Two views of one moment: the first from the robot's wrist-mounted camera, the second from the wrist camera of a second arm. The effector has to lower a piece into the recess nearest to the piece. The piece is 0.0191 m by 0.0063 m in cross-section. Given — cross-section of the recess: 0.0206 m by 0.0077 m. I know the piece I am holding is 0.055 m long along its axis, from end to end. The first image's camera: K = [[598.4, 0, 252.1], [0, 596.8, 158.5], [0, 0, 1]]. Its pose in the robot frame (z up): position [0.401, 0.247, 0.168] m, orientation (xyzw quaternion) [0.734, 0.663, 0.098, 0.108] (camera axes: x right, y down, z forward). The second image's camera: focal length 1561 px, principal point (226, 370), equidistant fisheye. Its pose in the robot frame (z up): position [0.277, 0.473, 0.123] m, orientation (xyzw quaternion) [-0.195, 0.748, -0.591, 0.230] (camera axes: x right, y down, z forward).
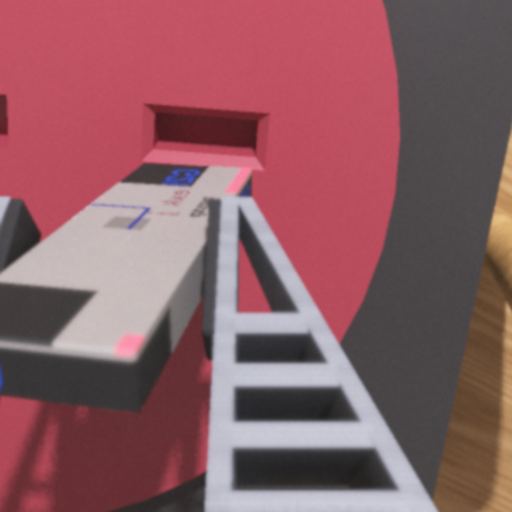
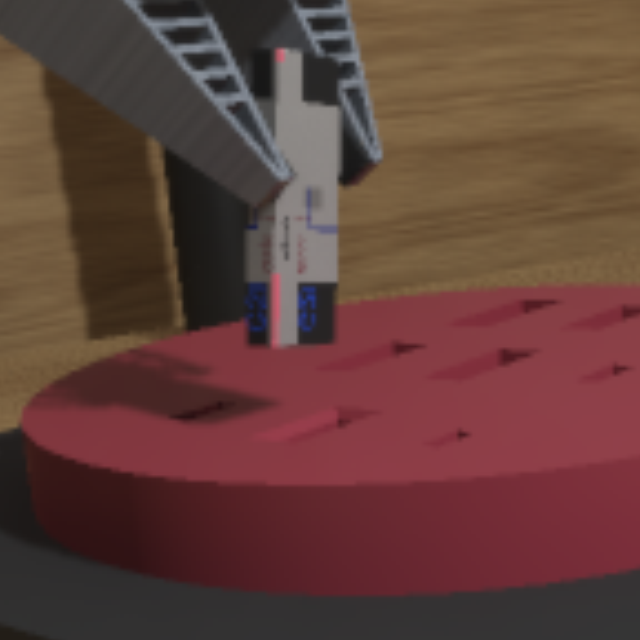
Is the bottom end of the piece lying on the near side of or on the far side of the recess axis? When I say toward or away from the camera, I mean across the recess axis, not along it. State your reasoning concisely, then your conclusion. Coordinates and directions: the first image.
The first image: leading end at (198, 182), recess at (204, 137)
The second image: leading end at (291, 345), recess at (316, 424)
Let g be the gap along the axis, d the offset away from the first image's camera, and s the offset to the right in the first image
s ≈ 1.1 mm
In the first image it looks 7.8 mm out along the axis: 0.26 g + 0.96 d - 0.02 s = 7.8
In the second image it looks 15.2 mm out along the axis: 0.97 g + 0.19 d - 0.13 s = 15.2
Solving: g = 15.0 mm, d = 4.1 mm
Answer: far side
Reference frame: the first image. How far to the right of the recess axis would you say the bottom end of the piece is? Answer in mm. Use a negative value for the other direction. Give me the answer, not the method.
1.1
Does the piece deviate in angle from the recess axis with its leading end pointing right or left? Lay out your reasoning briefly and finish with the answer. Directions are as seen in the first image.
Leading end at (198, 182)
50 mm back along its center line: (58, 341)
If it were straight, that would be at (152, 355)
The difference has a component of 94.7 px left
At about 10.74 px/mm, that's 94.7 / 10.74 = 8.8 mm
Its rear end leans asin(8.8 / 50) = 10° that way, so its leading end points right
Answer: right
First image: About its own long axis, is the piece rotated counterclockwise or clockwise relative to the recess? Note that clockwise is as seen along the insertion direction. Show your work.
Across its leading end, its midline runs from (145, 179) to (252, 185)
Matched to the recess, that would run from (145, 174) to (252, 189)
So it's rolled about 5° counterclockwise
Answer: counterclockwise
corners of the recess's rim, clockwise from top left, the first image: (152, 114), (258, 122), (255, 160), (151, 152)
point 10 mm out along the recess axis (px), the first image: (200, 151)
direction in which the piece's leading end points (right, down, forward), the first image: [0.18, -0.27, 0.95]
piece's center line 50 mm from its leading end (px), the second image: (296, 79)
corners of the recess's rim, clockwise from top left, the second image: (264, 435), (337, 409), (367, 413), (294, 439)
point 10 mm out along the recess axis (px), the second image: (311, 372)
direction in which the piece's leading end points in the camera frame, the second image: [-0.02, 1.00, 0.07]
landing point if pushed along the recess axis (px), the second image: (299, 422)
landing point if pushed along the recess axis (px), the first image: (204, 157)
